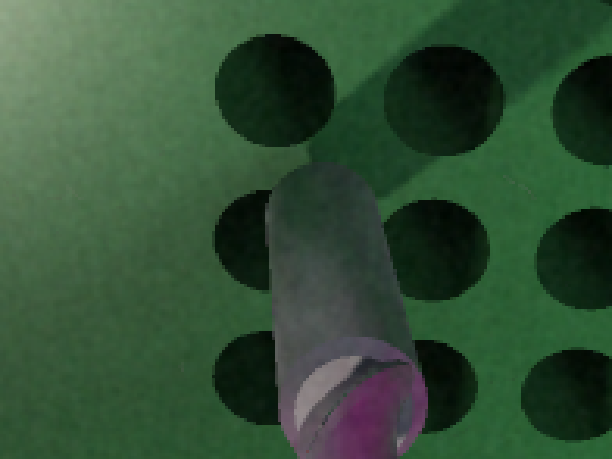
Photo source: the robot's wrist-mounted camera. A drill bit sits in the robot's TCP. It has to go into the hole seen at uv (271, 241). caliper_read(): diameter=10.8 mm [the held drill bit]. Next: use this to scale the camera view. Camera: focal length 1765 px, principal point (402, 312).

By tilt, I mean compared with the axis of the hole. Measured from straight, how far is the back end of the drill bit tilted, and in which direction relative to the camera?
9°, toward the camera
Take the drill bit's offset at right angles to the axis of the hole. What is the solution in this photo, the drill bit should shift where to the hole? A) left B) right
A
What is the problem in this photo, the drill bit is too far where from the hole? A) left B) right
B
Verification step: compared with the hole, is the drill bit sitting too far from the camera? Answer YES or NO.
NO
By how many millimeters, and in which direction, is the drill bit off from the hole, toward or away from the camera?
8 mm toward the camera
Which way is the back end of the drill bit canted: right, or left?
It's canted right.
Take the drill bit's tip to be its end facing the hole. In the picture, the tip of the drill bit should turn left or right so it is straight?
right
